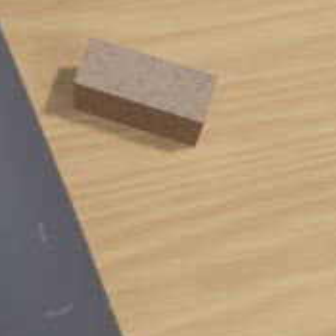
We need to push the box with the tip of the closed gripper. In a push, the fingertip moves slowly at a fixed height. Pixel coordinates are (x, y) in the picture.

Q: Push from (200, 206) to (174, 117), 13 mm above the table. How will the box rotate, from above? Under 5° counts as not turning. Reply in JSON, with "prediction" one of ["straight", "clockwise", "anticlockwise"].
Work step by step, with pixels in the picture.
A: In the picture, it goes mostly up.
The center of mass is at (143, 93). Projected to the push's height, it's at (142, 97).
The push's line passes right of the center of mass.
Pushing up, right of the center of mass, turns it counterclockwise.
Answer: {"prediction": "anticlockwise"}
